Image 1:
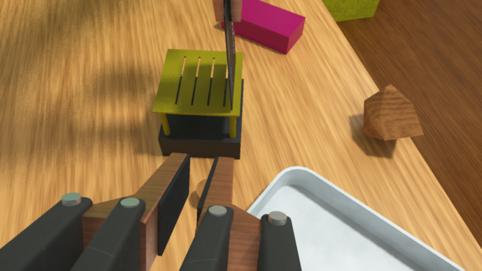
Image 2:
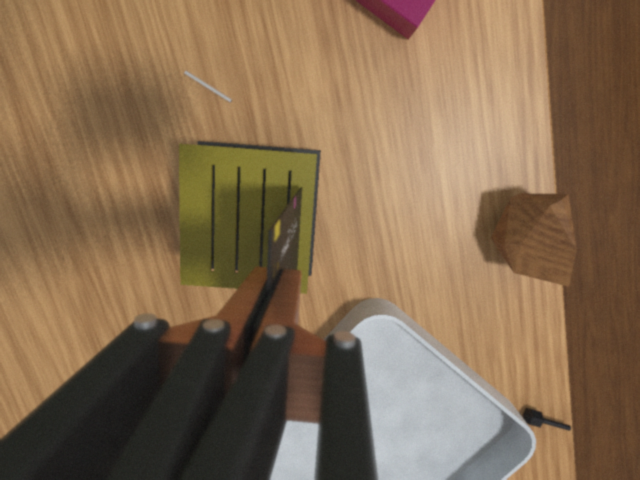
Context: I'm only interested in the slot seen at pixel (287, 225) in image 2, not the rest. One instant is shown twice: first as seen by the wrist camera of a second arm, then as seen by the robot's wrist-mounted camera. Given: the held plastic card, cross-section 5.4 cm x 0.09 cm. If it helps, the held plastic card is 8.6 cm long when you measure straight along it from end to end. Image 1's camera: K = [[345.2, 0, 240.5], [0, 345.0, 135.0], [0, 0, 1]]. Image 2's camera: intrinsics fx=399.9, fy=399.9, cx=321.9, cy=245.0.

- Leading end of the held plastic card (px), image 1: (233, 83)
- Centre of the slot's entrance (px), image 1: (226, 81)
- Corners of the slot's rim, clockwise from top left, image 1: (227, 58), (229, 58), (225, 105), (223, 105)
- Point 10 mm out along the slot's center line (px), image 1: (226, 72)
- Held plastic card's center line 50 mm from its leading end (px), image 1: (230, 34)
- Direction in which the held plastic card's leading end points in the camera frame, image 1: [0.03, 0.55, 0.84]
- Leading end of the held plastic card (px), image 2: (298, 240)
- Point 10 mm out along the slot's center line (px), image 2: (285, 229)
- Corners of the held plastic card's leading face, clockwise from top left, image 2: (300, 189), (302, 189), (296, 288), (294, 288)
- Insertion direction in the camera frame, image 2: [0.00, -0.24, 0.97]
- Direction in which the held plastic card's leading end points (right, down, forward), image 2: [0.05, -0.28, 0.96]
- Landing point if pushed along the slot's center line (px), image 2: (298, 239)
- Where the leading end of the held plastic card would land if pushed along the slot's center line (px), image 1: (233, 87)
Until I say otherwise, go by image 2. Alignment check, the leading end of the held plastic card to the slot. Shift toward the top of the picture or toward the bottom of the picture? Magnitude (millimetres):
Up, 7 mm
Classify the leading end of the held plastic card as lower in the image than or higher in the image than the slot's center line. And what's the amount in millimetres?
Lower, 7 mm
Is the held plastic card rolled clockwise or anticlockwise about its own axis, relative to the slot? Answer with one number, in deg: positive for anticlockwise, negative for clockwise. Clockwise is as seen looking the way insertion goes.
0
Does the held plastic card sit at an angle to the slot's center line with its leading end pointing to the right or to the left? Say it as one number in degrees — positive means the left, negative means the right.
-3
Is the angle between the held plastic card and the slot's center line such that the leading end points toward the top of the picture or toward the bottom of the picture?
Up
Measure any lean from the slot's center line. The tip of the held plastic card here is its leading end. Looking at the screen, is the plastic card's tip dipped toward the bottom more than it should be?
No
